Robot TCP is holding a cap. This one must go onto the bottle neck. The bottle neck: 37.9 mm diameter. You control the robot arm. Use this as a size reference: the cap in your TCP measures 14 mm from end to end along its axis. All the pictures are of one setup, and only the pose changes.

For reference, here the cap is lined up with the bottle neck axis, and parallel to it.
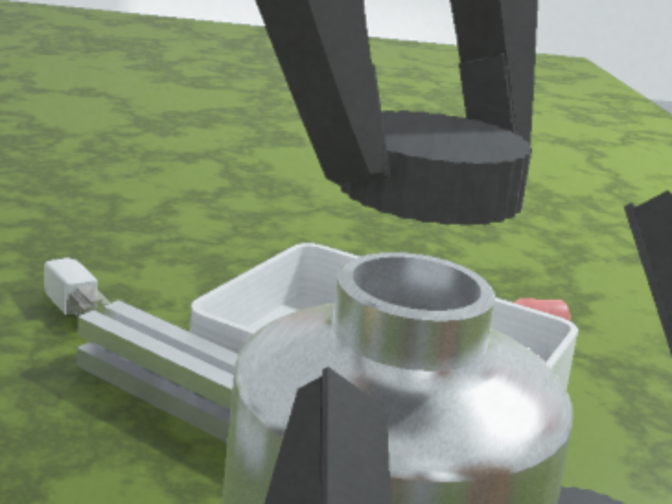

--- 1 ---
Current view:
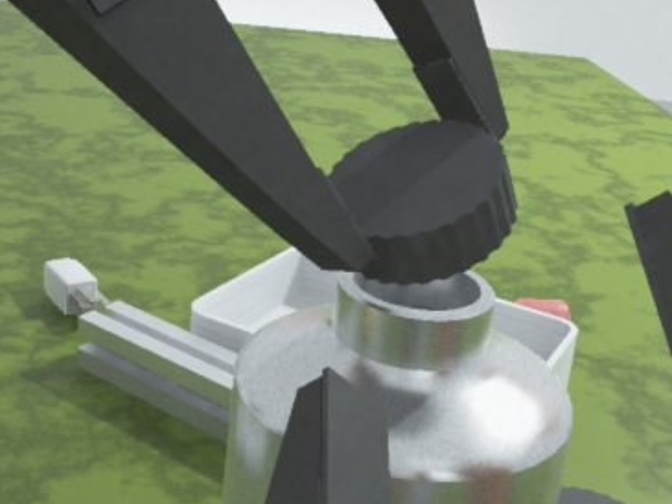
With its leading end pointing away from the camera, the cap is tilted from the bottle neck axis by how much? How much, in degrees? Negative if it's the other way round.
21
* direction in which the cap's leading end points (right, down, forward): [0.28, 0.80, 0.53]

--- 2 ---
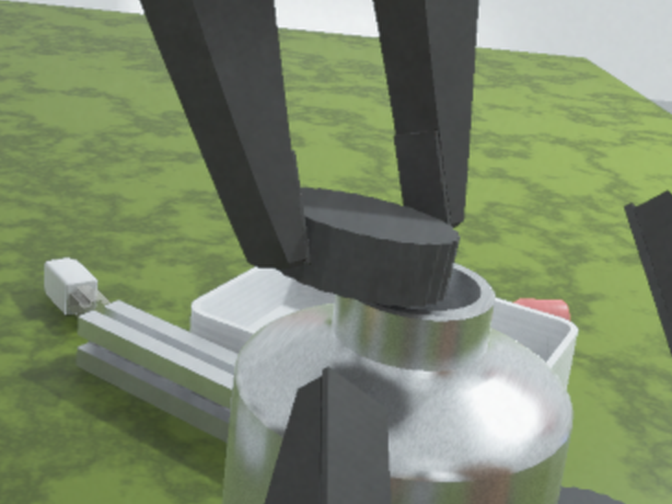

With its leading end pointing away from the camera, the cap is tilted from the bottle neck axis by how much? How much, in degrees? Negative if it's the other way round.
-8
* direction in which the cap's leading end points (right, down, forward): [-0.22, 0.97, 0.14]
